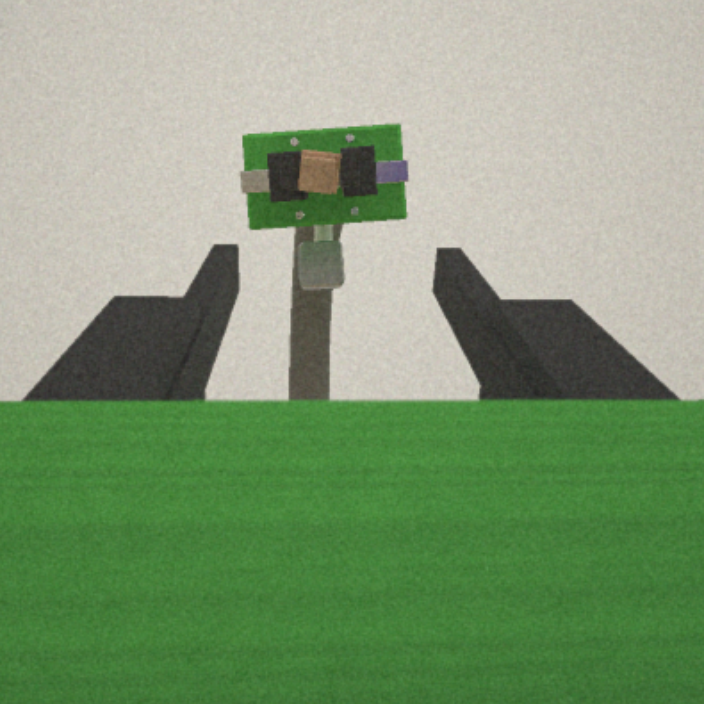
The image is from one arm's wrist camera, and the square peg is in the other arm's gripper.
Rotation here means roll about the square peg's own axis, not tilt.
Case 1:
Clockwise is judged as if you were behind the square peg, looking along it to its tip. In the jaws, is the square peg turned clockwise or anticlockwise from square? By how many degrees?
10.8° anticlockwise
